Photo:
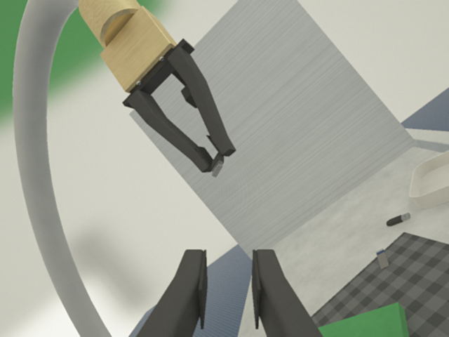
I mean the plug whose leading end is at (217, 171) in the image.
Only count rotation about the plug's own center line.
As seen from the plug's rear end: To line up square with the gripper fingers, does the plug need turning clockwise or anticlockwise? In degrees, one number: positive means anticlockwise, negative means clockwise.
18
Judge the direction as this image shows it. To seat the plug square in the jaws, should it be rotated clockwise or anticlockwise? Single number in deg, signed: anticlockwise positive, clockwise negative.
-18
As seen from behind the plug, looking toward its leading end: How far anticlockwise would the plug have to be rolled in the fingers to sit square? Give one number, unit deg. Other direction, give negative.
18
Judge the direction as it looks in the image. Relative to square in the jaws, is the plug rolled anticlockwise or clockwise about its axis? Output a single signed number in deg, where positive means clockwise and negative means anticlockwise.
-18
